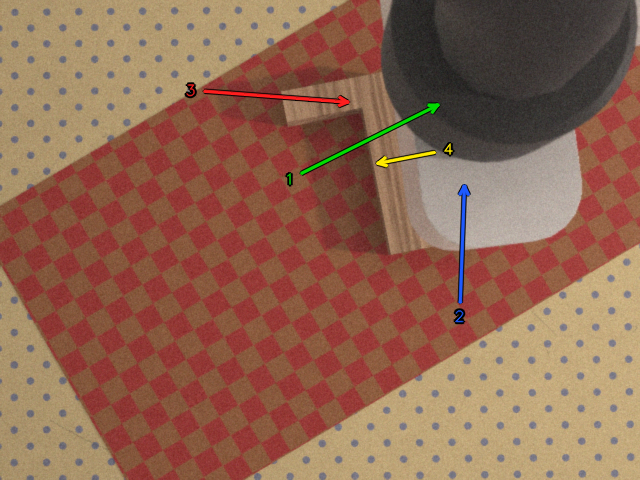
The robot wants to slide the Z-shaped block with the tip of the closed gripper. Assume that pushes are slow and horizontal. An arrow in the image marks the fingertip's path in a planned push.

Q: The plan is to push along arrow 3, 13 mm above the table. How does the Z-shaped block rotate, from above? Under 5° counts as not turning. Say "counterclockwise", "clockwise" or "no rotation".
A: clockwise
